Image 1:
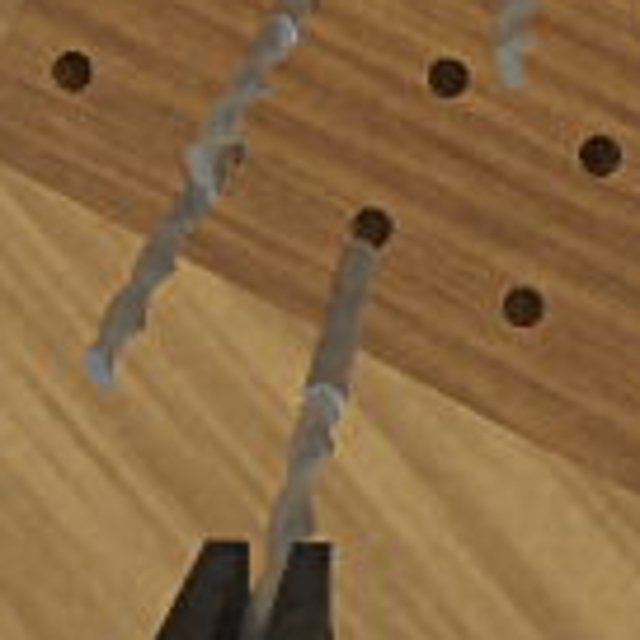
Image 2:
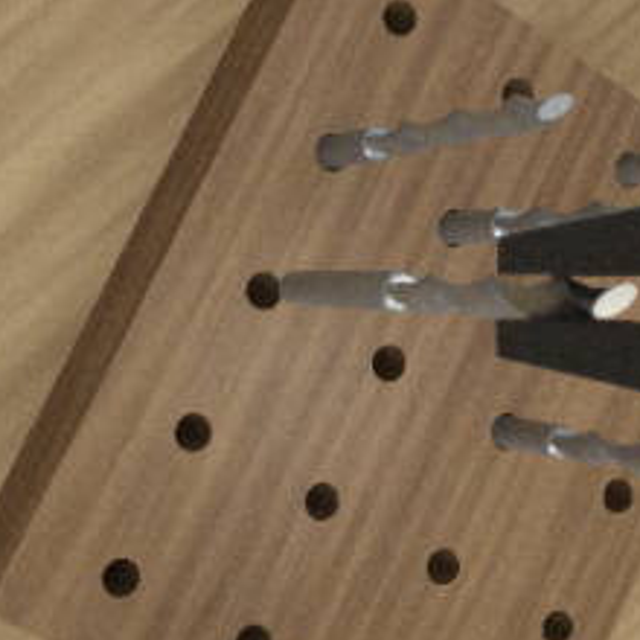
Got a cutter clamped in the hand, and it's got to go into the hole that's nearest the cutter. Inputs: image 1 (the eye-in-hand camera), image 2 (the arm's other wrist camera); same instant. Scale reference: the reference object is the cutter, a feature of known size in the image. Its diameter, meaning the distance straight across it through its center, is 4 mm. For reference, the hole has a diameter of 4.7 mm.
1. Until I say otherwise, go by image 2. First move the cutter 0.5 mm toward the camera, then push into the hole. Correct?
Yes. It's already straight, so go ahead.
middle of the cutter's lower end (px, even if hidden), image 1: x=358, y=255
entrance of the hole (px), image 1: x=371, y=227
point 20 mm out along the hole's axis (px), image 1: x=345, y=323
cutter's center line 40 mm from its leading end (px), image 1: x=294, y=517
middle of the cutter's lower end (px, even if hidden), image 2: x=294, y=287
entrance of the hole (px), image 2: x=263, y=290
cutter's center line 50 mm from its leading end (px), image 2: x=547, y=297
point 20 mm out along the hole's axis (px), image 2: x=340, y=292
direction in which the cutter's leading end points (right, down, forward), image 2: [-0.24, -0.04, 0.97]
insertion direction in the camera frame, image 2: [-0.27, -0.03, 0.96]
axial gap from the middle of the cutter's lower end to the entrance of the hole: 7.4 mm
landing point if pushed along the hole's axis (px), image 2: x=267, y=287
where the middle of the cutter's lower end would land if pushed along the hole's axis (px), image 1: x=368, y=223
